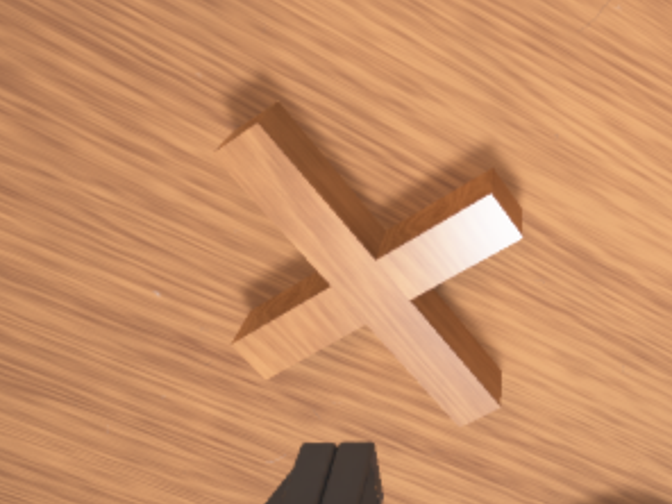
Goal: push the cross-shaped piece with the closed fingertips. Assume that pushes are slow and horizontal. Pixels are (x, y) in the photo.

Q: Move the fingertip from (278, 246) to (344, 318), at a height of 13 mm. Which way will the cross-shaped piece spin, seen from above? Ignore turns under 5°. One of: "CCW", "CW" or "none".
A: CCW
